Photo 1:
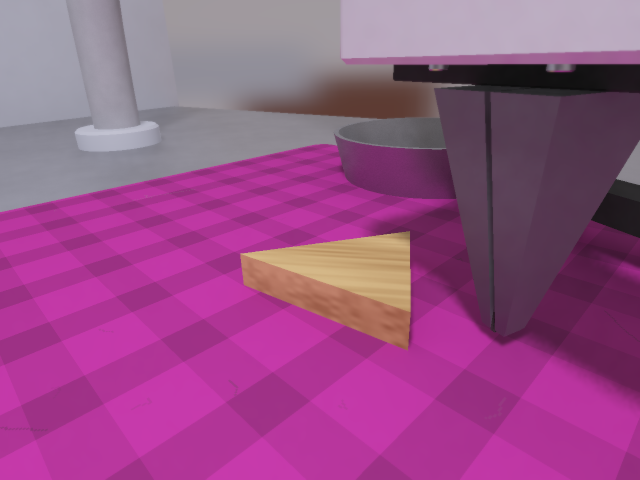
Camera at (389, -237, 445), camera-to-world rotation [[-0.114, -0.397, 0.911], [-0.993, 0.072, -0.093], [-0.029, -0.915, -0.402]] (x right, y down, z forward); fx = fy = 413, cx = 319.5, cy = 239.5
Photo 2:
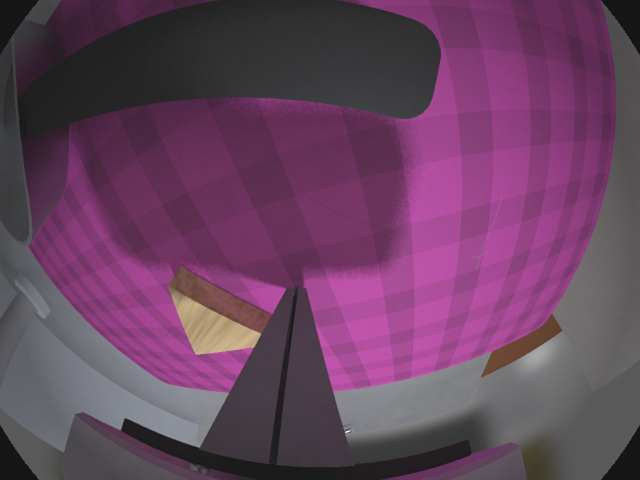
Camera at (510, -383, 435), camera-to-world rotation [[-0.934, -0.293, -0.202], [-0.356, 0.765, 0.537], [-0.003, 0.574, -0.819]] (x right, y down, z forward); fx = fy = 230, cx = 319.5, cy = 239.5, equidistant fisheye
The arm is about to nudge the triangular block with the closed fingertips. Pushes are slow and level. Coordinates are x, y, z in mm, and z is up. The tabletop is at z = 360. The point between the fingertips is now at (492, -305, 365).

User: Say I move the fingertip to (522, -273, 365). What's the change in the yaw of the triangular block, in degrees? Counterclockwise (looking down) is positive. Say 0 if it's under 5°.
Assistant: 0

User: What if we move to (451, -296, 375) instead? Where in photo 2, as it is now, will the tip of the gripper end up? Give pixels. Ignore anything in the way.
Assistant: (368, 338)
